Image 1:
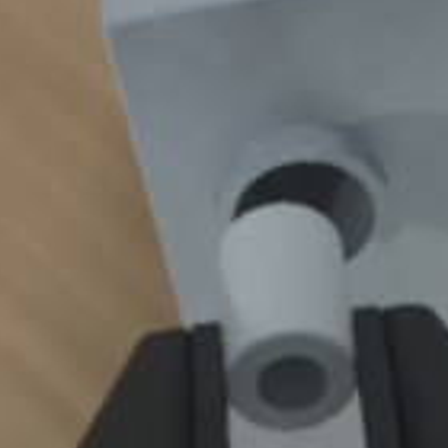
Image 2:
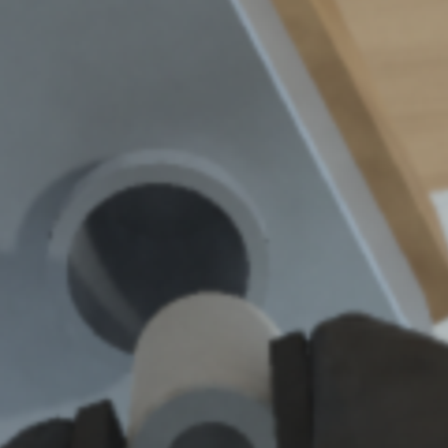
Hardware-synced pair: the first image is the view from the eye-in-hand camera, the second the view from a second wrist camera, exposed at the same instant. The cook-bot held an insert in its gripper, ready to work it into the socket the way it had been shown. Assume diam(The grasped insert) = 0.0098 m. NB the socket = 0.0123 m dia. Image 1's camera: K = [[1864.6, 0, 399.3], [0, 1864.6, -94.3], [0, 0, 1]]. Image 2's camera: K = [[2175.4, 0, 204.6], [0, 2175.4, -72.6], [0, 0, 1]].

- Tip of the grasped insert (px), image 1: (280, 253)
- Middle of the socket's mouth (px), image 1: (304, 219)
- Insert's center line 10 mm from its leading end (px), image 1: (288, 337)
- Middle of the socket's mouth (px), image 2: (158, 271)
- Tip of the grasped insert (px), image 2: (211, 367)
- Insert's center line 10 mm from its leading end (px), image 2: (211, 430)
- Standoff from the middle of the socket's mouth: 0.94 cm
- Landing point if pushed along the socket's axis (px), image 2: (210, 315)
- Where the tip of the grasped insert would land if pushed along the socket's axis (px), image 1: (274, 182)
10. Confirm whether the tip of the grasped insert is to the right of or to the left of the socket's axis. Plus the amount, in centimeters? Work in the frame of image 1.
0.22 cm left
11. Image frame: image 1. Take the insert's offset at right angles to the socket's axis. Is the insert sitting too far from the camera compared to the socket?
No
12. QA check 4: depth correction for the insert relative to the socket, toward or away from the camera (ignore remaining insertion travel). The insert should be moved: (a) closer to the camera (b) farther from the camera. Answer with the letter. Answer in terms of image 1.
b
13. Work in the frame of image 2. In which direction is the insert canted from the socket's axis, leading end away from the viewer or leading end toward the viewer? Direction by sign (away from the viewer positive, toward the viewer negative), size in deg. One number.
0
